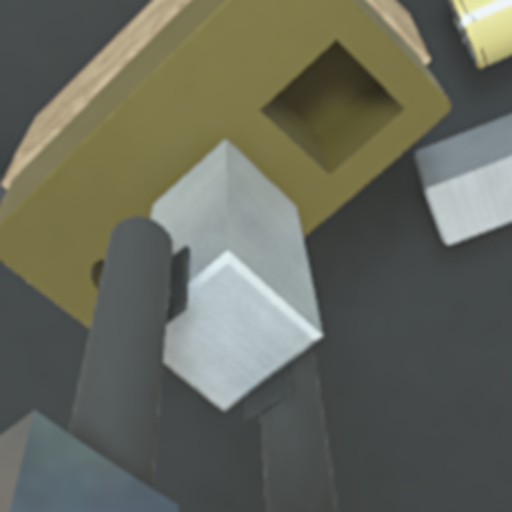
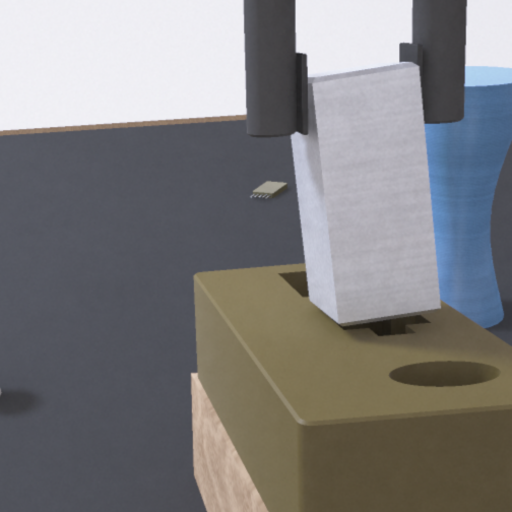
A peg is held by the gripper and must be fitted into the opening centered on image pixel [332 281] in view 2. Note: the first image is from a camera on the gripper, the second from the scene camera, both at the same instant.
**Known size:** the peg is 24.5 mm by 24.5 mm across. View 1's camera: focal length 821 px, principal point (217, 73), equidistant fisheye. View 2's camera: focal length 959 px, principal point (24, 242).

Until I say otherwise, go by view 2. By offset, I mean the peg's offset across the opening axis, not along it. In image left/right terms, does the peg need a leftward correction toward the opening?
Yes
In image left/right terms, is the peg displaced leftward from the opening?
No
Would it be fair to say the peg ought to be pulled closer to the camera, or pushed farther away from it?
pushed
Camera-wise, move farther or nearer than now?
Farther
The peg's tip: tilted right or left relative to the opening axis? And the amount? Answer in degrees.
Right, 6°
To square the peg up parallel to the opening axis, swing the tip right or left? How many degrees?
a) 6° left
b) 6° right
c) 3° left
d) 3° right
a
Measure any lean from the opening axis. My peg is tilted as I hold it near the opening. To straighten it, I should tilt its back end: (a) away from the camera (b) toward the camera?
b
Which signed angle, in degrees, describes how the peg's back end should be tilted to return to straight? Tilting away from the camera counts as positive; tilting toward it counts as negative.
-2°
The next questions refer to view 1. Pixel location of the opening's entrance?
(333, 109)
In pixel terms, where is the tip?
(224, 204)
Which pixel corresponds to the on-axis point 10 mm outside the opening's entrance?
(338, 126)
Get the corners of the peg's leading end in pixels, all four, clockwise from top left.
(160, 202), (225, 143), (288, 204), (223, 260)
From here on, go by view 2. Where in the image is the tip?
(372, 308)
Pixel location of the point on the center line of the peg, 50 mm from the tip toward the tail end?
(352, 111)
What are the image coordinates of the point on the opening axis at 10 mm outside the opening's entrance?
(332, 247)
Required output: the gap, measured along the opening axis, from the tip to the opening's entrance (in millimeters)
2.9 mm
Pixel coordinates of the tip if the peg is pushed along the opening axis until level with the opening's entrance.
(372, 319)
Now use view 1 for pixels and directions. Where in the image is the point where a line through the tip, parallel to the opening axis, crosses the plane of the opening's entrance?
(224, 198)
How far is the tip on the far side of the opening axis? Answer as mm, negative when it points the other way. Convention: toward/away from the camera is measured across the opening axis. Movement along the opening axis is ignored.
19.3
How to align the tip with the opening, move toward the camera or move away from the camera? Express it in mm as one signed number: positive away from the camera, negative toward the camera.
-19.3
